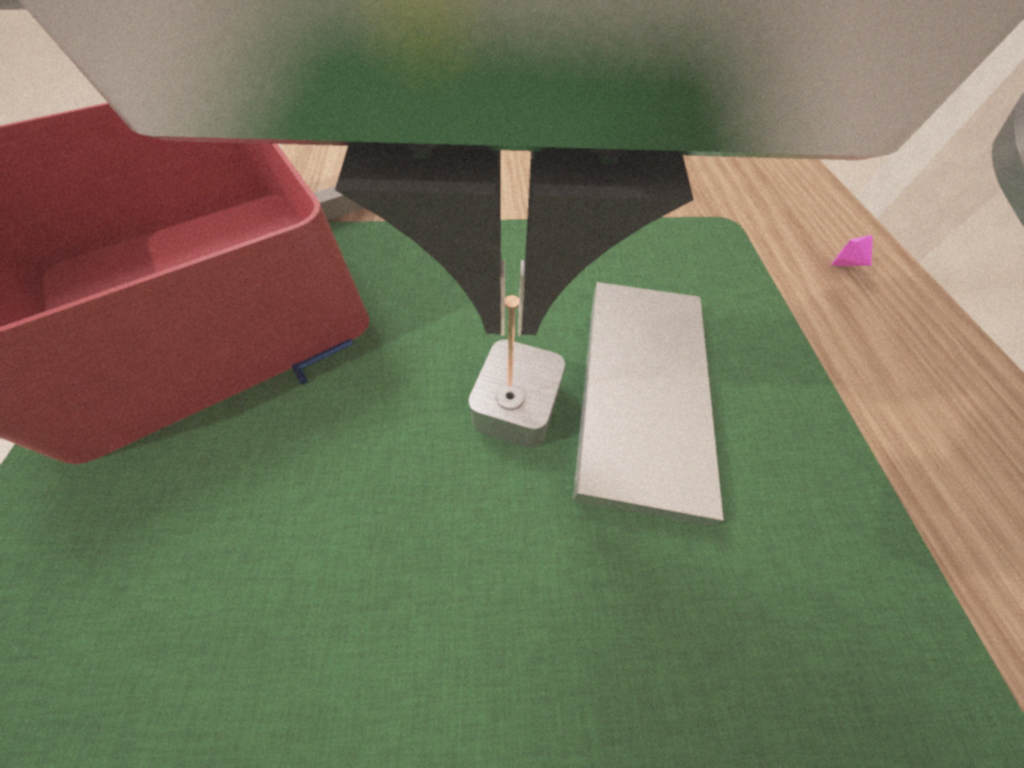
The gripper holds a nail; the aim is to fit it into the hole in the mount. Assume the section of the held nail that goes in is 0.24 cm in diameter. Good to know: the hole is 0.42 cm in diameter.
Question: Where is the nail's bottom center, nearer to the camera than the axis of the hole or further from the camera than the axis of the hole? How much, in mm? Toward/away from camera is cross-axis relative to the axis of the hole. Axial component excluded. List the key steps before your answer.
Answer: Bottom at [509, 388], hole at [510, 395]
Gap along the axis ≈ 7.6 mm
Pushed straight in, it lands at [509, 396]
Its miss has a component of 0.6 px nearer to the camera
Scale that way ≈ 1.76 px/mm
Offset = 0.6 / 1.76 = 0.3 mm
So: 0.3 mm nearer
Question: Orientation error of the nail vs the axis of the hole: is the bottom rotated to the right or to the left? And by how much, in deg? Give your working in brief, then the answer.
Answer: Bottom at [509, 388]
50 mm back along its center line: [511, 316]
If it were straight, that would be at [511, 316]
The difference has a component of 0.0 px to the left
At about 2.74 px/mm, that's 0.0 / 2.74 = 0.0 mm
Its tail end leans asin(0.0 / 50) = 0° that way
So: 0 deg
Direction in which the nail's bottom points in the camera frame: [-0.02, 0.53, 0.85]
